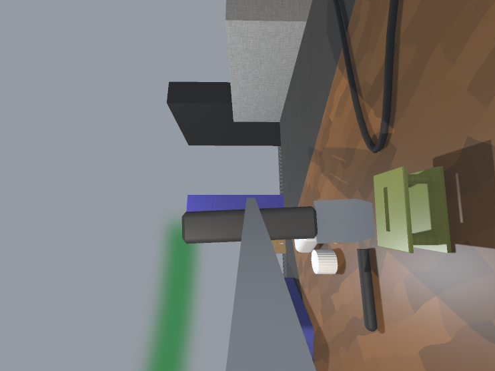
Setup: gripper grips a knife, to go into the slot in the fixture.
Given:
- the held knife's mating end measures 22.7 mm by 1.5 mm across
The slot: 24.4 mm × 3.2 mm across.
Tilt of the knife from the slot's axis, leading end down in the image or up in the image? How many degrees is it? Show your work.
Leading end at (373,219)
50 mm back along its center line: (279,223)
If it were straight, that would be at (279,219)
The difference has a component of 4.1 px down in the image
At about 1.89 px/mm, that's 4.1 / 1.89 = 2.2 mm
Its tail end leans asin(2.2 / 50) = 3° that way, so its leading end points up in the image
Final answer: Up, 3°
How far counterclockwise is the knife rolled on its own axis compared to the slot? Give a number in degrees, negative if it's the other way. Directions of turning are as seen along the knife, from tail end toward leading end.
-2
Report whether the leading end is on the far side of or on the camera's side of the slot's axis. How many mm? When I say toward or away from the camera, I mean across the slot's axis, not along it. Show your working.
Leading end at (373,219), slot at (386,209)
Gap along the axis ≈ 10.3 mm
Pushed straight in, it lands at (392,219)
Its miss has a component of 4.8 px towards the camera
Scale that way ≈ 1.22 px/mm
Offset = 4.8 / 1.22 = 3.9 mm
Final answer: Camera's side, 3.9 mm
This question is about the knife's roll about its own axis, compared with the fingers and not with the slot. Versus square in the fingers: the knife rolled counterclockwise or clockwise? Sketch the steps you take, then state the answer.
Across its leading end, its midline runs from (371,202) to (374,236)
Square in the fingers, that would run from (375,203) to (370,234)
So it's rolled about 23° counterclockwise
Final answer: Counterclockwise
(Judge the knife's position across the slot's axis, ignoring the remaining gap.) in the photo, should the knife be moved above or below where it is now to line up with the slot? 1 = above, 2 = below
1
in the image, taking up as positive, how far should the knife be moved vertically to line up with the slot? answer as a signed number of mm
+5.6 mm
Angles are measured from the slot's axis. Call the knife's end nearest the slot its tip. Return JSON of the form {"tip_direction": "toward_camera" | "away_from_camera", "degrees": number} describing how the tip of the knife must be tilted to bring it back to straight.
{"tip_direction": "away_from_camera", "degrees": 2}
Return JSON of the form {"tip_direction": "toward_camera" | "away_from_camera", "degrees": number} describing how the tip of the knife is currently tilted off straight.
{"tip_direction": "toward_camera", "degrees": 2}
